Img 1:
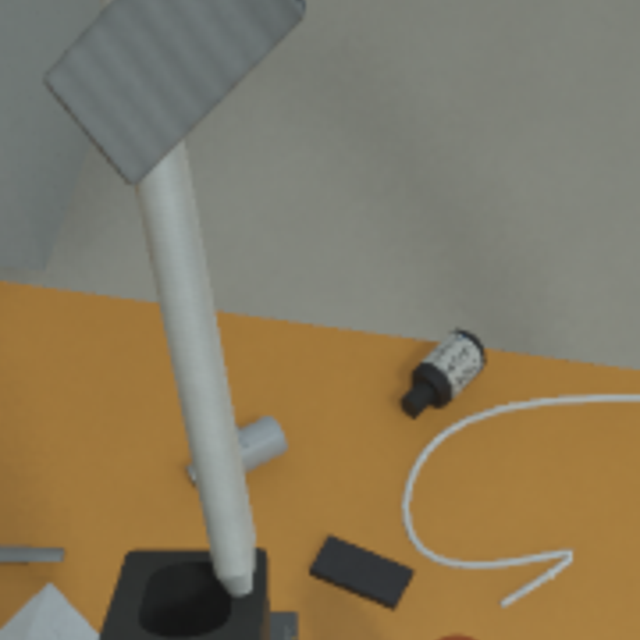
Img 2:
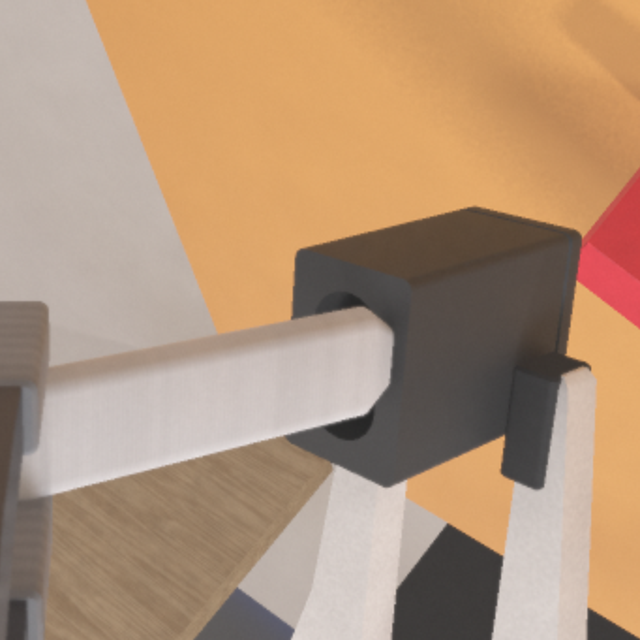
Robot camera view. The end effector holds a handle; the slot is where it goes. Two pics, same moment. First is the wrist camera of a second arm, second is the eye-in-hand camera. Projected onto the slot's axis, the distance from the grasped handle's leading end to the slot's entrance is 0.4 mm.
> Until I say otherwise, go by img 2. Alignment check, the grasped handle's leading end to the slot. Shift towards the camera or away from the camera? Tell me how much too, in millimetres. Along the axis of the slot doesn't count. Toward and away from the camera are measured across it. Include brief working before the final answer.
Img 2: leading end at x=383, y=356, slot at x=343, y=366
Img 1: leading end at x=241, y=580, slot at x=187, y=597
Let g be the gap along the axis, d the offset away from img 2's camera, and s the offset downward in img 2
s ≈ 0.4 mm
In img 2 it looks -5.2 mm out along the axis: 0.69 g + 0.72 d = -5.2
In img 1 it looks 1.6 mm out along the axis: 0.89 g - 0.19 d - 0.42 s = 1.6
Solving: g = 0.4 mm, d = -7.6 mm
=> 7.6 mm away

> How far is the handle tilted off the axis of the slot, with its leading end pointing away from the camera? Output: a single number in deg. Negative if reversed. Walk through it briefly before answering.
Leading end at x=383, y=356
30 mm back along its center line: x=194, y=398
If it were straight, that would be at x=214, y=414
The difference has a component of 15.7 px away from the camera
At about 5.52 px/mm, that's 15.7 / 5.52 = 2.8 mm
Its back end leans asin(2.8 / 30) = 5° that way, so its leading end points towards the camera
=> -5

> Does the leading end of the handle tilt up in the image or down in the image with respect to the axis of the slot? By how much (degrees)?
5° down
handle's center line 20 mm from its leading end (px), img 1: x=211, y=430
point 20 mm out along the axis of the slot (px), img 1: x=173, y=445
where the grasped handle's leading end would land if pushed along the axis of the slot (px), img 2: x=385, y=355
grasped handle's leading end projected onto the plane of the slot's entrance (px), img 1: x=241, y=583

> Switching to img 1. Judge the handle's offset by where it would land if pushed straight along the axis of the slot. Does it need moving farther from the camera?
No.
